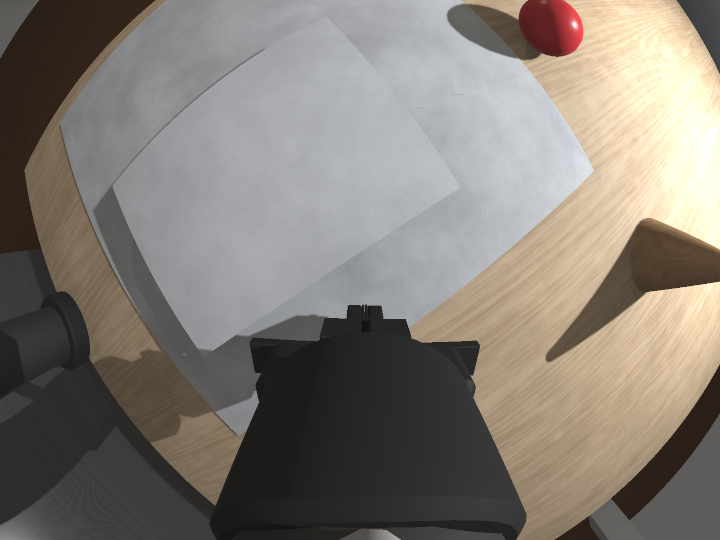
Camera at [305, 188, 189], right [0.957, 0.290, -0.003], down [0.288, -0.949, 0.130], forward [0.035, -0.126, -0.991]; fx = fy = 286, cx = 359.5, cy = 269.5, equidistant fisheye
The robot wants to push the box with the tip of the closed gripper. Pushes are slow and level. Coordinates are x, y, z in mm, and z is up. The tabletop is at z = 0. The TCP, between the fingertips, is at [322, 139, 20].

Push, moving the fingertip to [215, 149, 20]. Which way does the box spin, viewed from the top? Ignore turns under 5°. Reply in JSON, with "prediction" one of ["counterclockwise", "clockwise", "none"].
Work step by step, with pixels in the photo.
The push goes from [364, 317] to [212, 253].
In the photo, it goes mostly left.
The center of mass is at [258, 179].
The push's line passes below the center of mass.
Pushing left, below the center of mass, turns it clockwise.
Answer: {"prediction": "clockwise"}

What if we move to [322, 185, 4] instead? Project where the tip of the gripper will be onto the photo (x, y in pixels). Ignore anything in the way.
[385, 243]

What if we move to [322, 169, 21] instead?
[379, 270]
